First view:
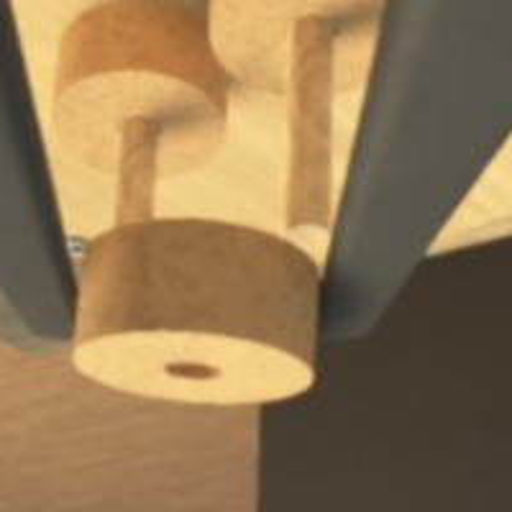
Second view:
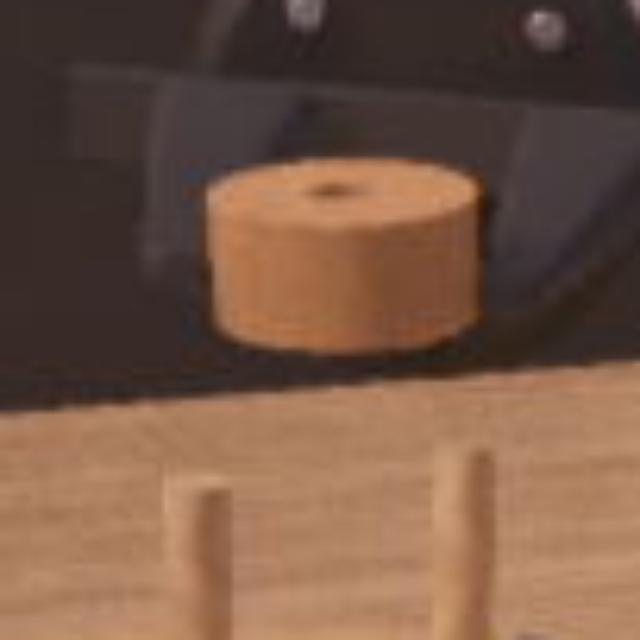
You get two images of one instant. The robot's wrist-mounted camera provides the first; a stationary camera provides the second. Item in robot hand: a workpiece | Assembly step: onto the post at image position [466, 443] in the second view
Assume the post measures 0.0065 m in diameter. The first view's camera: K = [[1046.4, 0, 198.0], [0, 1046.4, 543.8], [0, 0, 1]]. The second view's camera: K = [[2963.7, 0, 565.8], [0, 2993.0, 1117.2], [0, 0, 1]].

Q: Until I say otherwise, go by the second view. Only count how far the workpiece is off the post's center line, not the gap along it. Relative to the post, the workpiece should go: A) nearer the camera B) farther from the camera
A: A
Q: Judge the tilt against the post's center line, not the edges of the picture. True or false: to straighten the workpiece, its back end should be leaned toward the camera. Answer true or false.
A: false
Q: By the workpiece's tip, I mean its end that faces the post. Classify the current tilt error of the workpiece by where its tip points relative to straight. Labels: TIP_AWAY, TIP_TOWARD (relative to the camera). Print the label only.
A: TIP_AWAY
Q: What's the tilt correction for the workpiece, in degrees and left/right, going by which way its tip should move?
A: 2.7° left
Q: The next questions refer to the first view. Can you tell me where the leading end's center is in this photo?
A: (201, 267)
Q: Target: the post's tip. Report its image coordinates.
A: (306, 238)
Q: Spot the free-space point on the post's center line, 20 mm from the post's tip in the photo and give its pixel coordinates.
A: (303, 381)
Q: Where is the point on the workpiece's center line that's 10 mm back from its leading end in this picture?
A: (194, 349)
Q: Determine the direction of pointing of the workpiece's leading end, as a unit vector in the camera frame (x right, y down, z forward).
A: [0.08, -0.99, 0.12]
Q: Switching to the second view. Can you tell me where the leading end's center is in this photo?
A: (347, 315)
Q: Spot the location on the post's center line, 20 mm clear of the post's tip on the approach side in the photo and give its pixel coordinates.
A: (470, 242)
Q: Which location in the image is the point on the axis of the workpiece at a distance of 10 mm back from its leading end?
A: (343, 218)
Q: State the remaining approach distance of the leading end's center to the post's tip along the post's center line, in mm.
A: 10.6 mm
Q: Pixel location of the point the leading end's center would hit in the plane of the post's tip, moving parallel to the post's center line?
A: (347, 417)
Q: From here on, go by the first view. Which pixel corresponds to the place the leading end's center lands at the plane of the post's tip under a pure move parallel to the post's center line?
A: (205, 187)
